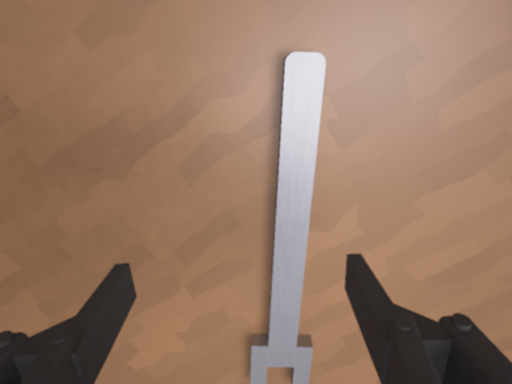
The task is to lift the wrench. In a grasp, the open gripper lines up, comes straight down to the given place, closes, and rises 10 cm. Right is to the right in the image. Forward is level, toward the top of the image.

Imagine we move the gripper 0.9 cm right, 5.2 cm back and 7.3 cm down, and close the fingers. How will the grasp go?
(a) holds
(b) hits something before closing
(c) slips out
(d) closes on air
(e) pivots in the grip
a

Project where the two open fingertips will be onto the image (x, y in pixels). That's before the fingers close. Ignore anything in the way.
[196, 274] and [322, 269]

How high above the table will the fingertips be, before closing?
0.8 cm
